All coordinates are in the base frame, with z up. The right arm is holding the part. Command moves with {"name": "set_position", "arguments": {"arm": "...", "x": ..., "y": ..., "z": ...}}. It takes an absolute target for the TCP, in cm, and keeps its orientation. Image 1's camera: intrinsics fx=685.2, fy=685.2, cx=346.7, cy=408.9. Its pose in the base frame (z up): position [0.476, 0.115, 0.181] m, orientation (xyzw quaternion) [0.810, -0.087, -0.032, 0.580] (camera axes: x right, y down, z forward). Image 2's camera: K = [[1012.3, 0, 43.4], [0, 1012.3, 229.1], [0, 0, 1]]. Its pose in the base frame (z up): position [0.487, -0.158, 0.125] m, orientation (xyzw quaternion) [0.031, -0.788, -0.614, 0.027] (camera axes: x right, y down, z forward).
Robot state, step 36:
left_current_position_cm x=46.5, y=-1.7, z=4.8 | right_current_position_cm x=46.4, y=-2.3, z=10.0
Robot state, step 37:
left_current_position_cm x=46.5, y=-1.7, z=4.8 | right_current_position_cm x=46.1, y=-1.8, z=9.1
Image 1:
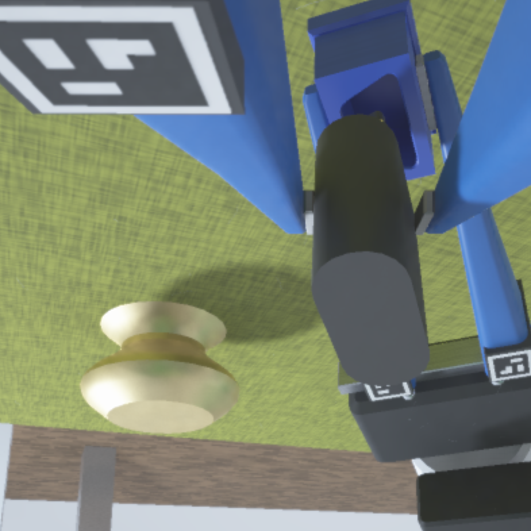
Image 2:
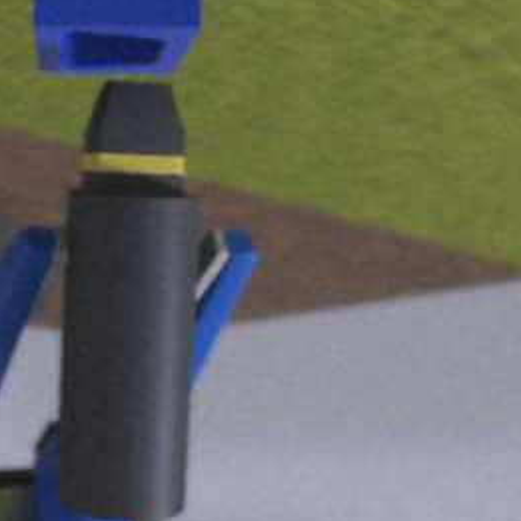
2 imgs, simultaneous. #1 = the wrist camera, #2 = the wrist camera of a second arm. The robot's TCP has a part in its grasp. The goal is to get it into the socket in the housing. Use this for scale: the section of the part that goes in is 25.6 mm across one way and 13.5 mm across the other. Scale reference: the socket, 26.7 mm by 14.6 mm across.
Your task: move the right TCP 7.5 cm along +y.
{"name": "set_position", "arguments": {"arm": "right", "x": 46.1, "y": 5.7, "z": 9.1}}
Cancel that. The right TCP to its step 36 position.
{"name": "set_position", "arguments": {"arm": "right", "x": 46.4, "y": -2.3, "z": 10.0}}
